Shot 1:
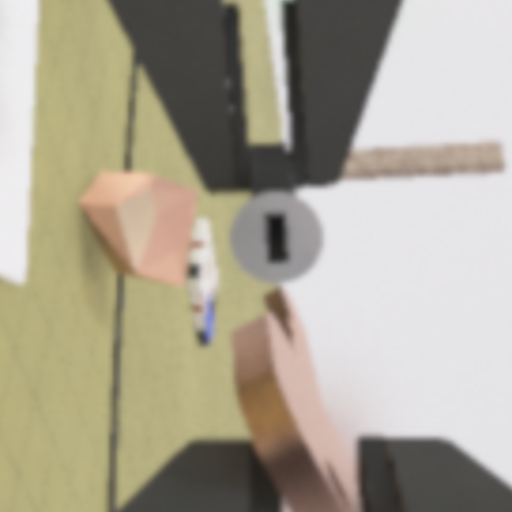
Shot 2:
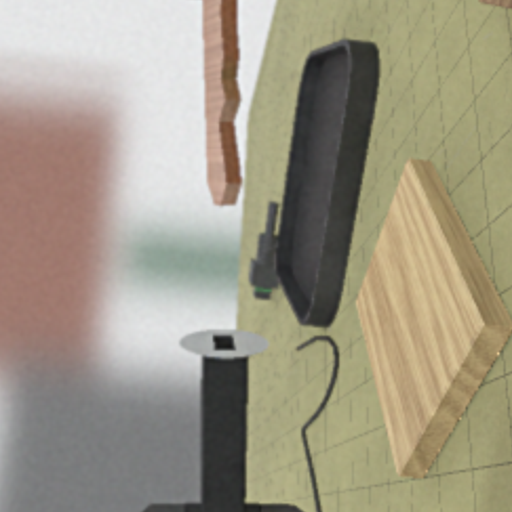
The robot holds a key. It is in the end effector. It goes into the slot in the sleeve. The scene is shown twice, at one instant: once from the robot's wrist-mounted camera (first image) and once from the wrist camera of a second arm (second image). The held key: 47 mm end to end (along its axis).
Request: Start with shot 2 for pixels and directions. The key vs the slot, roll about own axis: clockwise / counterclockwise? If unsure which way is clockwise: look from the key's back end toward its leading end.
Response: counterclockwise
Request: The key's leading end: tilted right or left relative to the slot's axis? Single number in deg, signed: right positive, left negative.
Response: 2
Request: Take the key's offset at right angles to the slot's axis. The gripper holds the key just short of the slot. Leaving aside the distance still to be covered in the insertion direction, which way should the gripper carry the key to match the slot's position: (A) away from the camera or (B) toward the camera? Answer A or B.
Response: B
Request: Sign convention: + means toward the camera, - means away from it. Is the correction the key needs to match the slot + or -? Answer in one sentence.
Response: The correction is +.
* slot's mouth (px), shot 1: (276, 237)
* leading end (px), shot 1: (281, 302)
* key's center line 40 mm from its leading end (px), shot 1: (314, 476)
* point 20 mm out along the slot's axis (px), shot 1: (281, 288)
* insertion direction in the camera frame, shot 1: [0.02, -0.08, 1.00]
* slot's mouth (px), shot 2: (223, 342)
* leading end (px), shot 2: (225, 205)
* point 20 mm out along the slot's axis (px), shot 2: (225, 194)
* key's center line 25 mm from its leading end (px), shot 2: (220, 4)
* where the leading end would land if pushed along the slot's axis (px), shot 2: (223, 337)
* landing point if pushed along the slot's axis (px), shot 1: (277, 254)
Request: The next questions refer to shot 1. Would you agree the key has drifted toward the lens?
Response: No
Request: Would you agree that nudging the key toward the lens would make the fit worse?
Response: No
